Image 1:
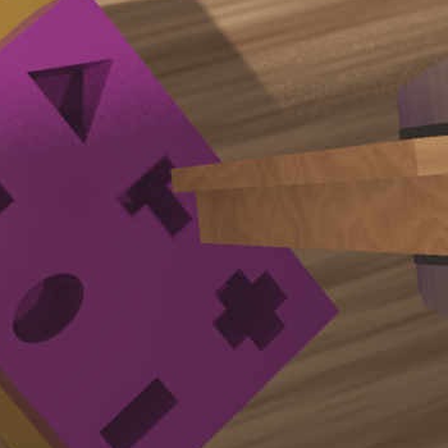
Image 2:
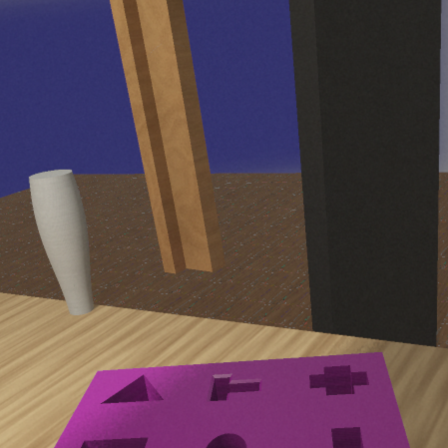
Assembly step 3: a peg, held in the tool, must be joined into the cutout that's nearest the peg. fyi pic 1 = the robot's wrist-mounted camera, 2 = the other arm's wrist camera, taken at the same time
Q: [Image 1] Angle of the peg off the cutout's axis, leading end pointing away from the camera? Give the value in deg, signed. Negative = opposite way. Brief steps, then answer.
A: Leading end at [210, 203]
50 mm back along its center line: [336, 198]
If it were straight, that would be at [342, 206]
The difference has a component of 6.2 px nearer to the camera
At about 5.91 px/mm, that's 6.2 / 5.91 = 1.0 mm
Its back end leans asin(1.0 / 50) = 1° that way, so its leading end points further from the camera
=> 1

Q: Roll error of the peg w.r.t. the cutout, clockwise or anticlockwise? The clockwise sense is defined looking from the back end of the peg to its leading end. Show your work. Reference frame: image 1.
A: Across its leading end, its midline runs from [206, 165] to [214, 241]
Matched to the cutout, that would run from [187, 174] to [233, 232]
So it's rolled about 35° clockwise
=> Clockwise

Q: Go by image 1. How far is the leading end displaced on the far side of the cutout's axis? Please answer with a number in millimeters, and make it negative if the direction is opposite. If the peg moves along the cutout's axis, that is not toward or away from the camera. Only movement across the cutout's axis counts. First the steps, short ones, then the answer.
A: Image 1: leading end at [210, 203], cutout at [164, 202]
Image 2: leading end at [199, 266], cutout at [235, 386]
Let g be the gap along the axis, d the offset away from image 1's camera, and s the offset downward in image 1
s ≈ -0.1 mm
In image 1 it looks 9.0 mm out along the axis: 0.36 g + 0.93 d = 9.0
In image 2 it looks 36.0 mm out along the axis: 0.87 g + 0.32 d - 0.37 s = 36.0
Solving: g = 44.0 mm, d = -7.4 mm
=> -7.4

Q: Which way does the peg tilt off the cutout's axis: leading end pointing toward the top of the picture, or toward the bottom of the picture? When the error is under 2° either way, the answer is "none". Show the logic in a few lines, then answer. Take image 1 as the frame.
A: Leading end at [210, 203]
50 mm back along its center line: [336, 198]
If it were straight, that would be at [342, 206]
The difference has a component of 8.0 px toward the top of the picture
At about 6.58 px/mm, that's 8.0 / 6.58 = 1.2 mm
Its back end leans asin(1.2 / 50) = 1° that way, so its leading end points toward the bottom of the picture
=> none

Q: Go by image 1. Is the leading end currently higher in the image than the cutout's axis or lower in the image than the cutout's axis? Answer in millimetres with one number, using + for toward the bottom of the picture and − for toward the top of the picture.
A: -0.1
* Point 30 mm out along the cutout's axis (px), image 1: [216, 204]
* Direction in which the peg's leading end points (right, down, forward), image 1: [-0.24, 0.07, 0.97]
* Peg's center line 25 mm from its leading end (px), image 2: [184, 181]
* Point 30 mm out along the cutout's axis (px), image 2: [224, 301]
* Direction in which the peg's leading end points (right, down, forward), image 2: [0.14, 0.91, 0.40]
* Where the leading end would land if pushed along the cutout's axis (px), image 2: [218, 395]
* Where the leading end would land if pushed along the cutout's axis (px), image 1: [134, 201]

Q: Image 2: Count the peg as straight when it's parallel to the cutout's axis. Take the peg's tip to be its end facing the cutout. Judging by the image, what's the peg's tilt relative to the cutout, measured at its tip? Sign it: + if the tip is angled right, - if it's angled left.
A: 2°

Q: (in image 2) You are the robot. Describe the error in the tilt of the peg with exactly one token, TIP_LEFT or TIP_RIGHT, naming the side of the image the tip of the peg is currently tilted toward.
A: TIP_RIGHT
